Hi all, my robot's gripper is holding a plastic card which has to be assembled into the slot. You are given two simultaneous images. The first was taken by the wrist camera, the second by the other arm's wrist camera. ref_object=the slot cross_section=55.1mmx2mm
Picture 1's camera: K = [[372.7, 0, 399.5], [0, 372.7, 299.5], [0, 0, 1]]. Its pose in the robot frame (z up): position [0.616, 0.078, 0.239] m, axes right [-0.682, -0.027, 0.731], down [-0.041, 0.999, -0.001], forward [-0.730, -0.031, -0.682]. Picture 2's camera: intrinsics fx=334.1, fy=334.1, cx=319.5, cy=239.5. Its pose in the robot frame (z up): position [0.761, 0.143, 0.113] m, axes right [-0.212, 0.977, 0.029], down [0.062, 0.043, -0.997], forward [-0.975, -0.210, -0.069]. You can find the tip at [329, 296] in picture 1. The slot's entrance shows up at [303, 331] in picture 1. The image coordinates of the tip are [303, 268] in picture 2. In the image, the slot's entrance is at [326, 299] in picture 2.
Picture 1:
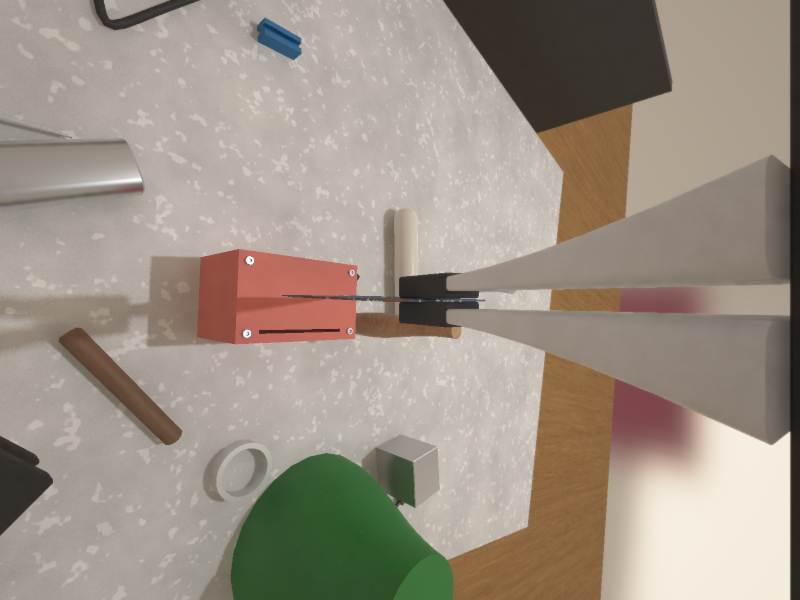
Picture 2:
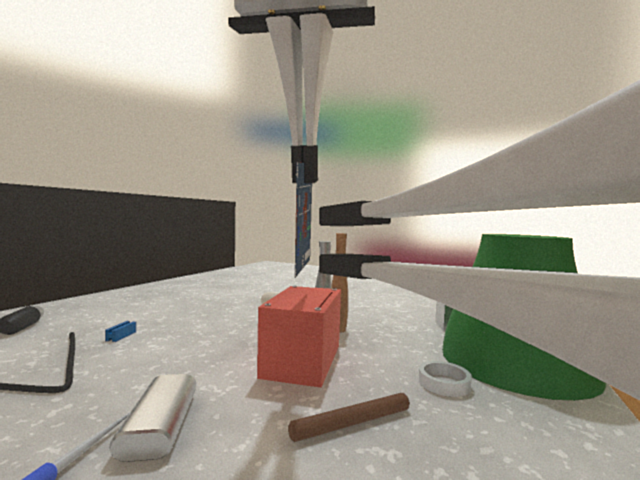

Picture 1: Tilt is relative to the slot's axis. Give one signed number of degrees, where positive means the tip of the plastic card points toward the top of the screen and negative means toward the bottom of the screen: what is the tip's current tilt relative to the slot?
2
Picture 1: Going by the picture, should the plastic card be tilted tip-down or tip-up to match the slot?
tip-down
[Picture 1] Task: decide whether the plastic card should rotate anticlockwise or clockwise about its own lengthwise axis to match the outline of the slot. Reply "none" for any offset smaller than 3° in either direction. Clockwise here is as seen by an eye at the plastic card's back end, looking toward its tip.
none
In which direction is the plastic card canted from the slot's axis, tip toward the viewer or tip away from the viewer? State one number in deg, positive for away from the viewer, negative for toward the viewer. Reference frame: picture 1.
7
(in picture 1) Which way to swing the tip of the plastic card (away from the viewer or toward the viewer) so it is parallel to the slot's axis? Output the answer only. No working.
Toward
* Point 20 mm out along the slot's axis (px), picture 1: [322, 333]
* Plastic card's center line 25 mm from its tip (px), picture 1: [353, 297]
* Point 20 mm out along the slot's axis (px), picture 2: [326, 275]
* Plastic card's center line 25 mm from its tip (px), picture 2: [303, 239]
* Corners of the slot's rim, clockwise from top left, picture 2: [330, 292], [333, 292], [320, 307], [317, 307]
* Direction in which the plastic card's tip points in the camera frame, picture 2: [-0.03, 0.98, 0.20]
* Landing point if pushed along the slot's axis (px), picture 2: [302, 297]
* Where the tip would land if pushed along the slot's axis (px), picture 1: [304, 296]
